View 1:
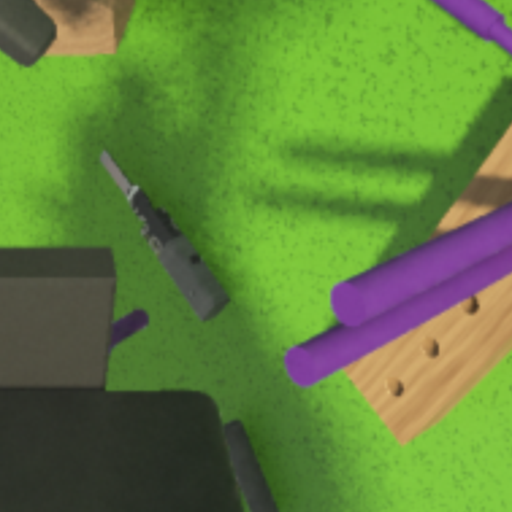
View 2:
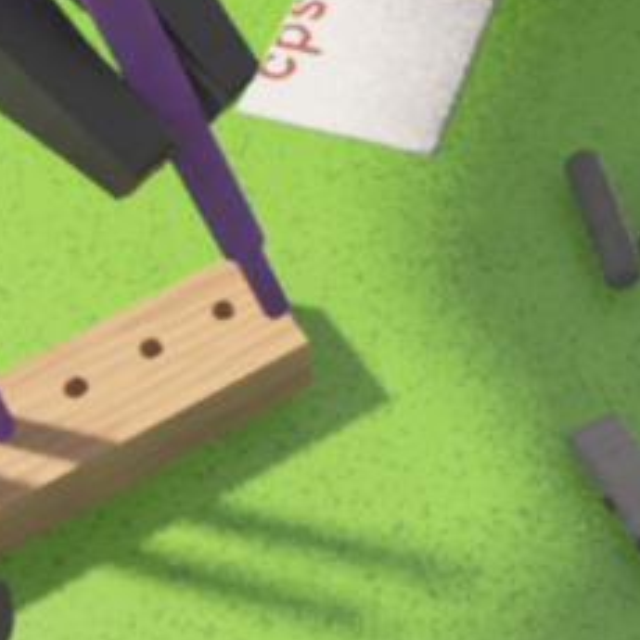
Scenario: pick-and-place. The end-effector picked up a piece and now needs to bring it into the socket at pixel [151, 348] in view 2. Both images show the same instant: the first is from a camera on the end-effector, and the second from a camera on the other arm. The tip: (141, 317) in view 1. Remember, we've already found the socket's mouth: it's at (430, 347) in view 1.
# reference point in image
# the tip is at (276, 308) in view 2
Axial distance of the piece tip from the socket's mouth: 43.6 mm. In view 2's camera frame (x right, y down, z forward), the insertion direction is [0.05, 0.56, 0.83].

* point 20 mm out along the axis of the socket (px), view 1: (365, 385)
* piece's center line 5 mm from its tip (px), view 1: (125, 327)
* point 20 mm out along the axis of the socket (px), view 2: (128, 277)
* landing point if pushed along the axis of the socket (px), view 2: (301, 467)
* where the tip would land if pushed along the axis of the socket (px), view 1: (303, 250)

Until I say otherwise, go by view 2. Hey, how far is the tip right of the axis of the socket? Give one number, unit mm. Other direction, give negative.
19.0

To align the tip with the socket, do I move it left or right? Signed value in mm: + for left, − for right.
19.0

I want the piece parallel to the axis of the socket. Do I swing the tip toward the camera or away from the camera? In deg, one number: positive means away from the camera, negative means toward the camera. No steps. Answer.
8

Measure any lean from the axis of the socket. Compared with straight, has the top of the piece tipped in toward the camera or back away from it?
It has tipped 8 degrees back away from the camera.

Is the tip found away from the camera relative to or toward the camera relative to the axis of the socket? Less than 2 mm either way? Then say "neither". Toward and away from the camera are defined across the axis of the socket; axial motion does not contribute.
toward

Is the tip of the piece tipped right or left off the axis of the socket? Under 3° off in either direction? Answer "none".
right

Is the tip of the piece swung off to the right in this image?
Yes.

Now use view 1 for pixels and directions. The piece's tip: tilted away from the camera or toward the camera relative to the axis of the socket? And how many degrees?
away, 13°

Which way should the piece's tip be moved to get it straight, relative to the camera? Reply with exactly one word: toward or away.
toward

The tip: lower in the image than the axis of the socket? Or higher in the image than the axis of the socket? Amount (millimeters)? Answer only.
higher, 28.3 mm

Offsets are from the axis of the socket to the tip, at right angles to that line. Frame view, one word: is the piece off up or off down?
up
